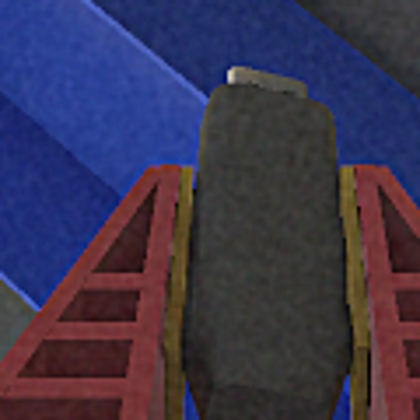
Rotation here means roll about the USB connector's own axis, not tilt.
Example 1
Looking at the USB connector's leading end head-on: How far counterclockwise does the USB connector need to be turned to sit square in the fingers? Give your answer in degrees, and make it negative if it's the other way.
-15.1
